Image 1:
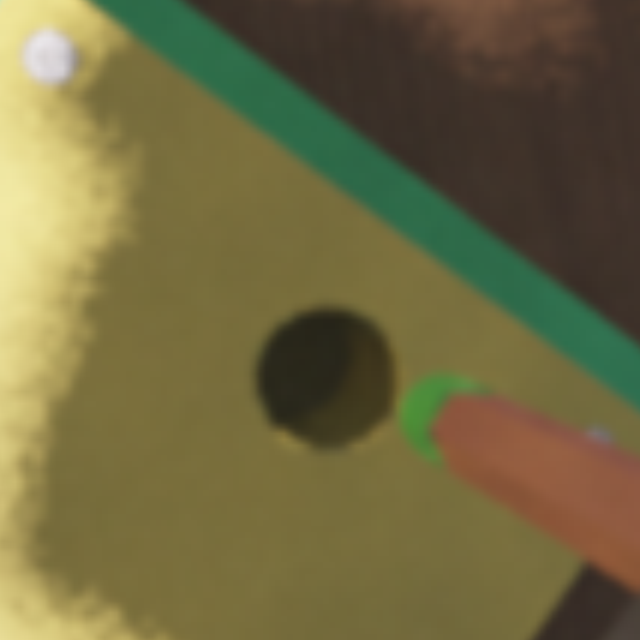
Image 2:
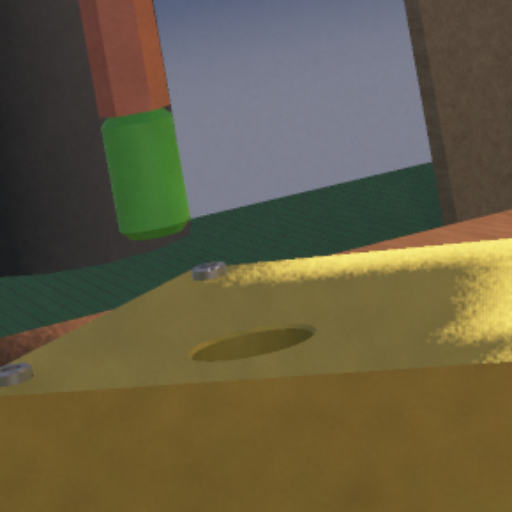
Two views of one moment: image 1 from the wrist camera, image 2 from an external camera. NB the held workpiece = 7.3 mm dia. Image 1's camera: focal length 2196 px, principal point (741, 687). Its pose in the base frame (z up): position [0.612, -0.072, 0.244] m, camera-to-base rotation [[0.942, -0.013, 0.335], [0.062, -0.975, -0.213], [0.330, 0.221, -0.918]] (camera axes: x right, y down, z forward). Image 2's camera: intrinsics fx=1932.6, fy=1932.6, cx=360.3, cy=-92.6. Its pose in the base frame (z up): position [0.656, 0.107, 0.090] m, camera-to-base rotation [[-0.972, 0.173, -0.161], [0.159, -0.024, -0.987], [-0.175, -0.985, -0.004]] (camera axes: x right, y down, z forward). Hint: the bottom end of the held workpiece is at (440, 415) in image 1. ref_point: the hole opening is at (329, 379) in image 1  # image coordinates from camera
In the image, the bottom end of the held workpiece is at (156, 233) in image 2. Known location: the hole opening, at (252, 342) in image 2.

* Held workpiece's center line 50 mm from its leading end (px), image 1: (601, 500)
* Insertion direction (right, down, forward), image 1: [-0.33, -0.22, 0.92]
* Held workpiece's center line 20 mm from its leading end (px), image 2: (122, 39)
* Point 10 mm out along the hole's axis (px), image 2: (234, 244)
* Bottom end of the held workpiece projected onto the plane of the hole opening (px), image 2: (178, 354)
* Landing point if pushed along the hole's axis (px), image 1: (412, 401)
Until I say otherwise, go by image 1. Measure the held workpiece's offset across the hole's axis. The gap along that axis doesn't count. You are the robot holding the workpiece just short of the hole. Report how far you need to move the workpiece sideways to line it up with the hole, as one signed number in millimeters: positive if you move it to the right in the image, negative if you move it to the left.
-7 mm
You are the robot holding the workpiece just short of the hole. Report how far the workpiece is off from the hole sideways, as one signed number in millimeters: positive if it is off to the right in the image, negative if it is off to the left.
+7 mm
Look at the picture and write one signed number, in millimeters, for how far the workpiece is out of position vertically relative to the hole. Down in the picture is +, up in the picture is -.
+2 mm
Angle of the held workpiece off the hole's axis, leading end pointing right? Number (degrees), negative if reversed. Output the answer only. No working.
0
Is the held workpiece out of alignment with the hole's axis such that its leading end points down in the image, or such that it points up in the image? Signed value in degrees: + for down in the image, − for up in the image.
0
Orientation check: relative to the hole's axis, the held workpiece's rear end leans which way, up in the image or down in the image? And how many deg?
0°
